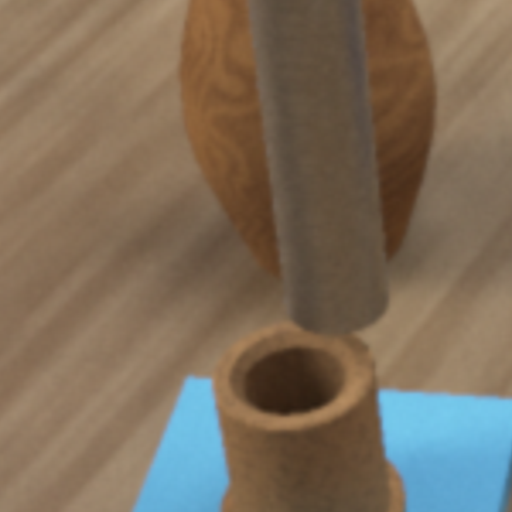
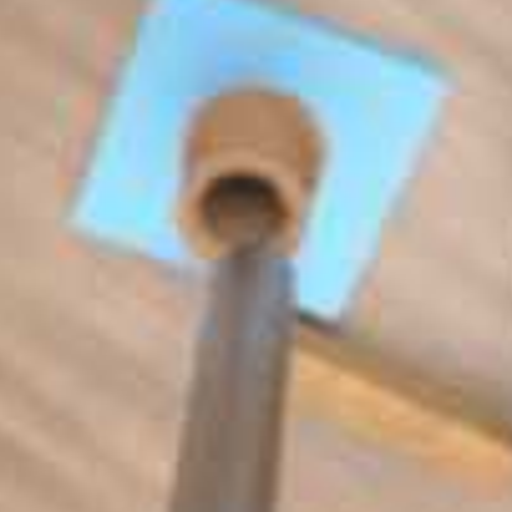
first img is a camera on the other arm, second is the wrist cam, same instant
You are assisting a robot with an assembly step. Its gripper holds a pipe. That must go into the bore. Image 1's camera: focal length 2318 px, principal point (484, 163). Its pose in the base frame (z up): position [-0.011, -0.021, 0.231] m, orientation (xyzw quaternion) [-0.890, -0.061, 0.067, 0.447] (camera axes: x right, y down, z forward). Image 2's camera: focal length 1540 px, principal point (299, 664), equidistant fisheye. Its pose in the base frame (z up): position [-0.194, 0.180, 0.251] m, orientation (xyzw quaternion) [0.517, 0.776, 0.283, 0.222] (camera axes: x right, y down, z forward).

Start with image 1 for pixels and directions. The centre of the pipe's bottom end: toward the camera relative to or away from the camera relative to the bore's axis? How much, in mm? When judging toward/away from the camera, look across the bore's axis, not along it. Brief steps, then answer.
Image 1: tip at (337, 302), bore at (293, 372)
Image 2: tip at (254, 280), bore at (241, 216)
Let g be the gap along the axis, d the offset away from image 1's camera, and s the offset to the right in image 1
s ≈ 7.1 mm
In image 1 it looks 8.0 mm out along the axis: 0.76 g + 0.65 d - 0.01 s = 8.0
In image 2 it looks 3.8 mm across the axis (right is positive): 0.99 d + 0.14 s = 3.8
Solving: g = 8.2 mm, d = 2.8 mm
Answer: Away, 2.8 mm

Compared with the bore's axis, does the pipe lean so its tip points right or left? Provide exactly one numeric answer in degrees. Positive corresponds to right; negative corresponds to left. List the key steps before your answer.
Tip at (337, 302)
30 mm back along its center line: (317, 113)
If it were straight, that would be at (312, 115)
The difference has a component of 4.5 px right
At about 8.13 px/mm, that's 4.5 / 8.13 = 0.6 mm
Its back end leans asin(0.6 / 30) = 1° that way, so its tip points left
Answer: -1

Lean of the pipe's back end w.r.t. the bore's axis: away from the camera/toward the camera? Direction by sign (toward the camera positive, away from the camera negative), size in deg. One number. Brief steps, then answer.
If it were straight, the pipe would be seen about 51° from end-on
It's seen about 51° from end-on
Its back end leans 51 - 51 = 0°
Answer: 0

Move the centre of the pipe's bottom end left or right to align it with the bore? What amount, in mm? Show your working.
Tip at (337, 302), bore at (293, 372)
Gap along the axis ≈ 8.1 mm
Pushed straight in, it lands at (344, 350)
Its miss has a component of 53.6 px right
Scale that way ≈ 7.58 px/mm
Offset = 53.6 / 7.58 = 7.1 mm
Answer: Left, 7.1 mm
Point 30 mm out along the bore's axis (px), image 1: (265, 190)
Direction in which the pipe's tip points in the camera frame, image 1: [0.05, 0.81, 0.58]
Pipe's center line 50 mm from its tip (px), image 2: (228, 468)
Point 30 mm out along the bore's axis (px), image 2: (223, 307)
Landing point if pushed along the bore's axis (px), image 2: (257, 257)

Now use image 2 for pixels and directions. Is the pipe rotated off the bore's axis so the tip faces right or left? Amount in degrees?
Left, 1°
